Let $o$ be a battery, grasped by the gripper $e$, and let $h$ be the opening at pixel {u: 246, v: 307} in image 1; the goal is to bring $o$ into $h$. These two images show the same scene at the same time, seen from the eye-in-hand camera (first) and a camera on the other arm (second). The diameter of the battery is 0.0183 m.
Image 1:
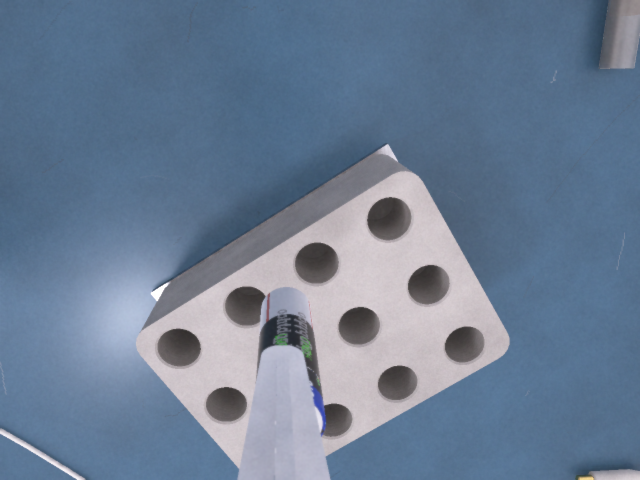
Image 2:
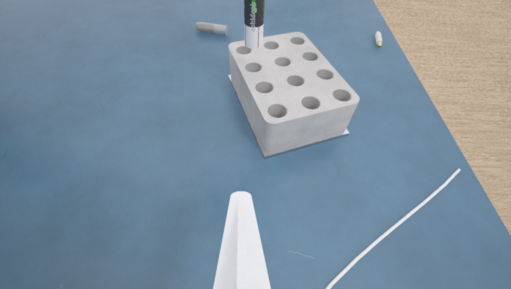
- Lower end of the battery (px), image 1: (286, 309)
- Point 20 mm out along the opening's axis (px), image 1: (243, 328)
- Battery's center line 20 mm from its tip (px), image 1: (286, 335)
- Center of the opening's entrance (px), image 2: (264, 86)
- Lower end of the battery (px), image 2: (253, 44)
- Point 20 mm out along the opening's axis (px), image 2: (265, 71)
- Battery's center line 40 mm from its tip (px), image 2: (254, 2)
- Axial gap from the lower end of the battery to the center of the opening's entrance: 37.7 mm
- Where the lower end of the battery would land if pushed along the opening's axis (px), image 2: (253, 74)
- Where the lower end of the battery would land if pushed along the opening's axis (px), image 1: (284, 272)
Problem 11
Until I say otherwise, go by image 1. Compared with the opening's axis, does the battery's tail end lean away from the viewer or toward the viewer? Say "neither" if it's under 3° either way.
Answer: neither
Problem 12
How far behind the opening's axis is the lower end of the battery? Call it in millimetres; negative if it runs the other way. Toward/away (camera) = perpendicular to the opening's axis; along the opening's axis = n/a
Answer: -17.9
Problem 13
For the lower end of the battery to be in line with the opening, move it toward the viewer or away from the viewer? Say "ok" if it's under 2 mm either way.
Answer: Away
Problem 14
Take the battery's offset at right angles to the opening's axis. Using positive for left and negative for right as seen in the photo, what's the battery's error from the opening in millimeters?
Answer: -15.9 mm
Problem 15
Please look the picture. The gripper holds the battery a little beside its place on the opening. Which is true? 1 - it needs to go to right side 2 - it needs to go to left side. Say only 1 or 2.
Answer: 2
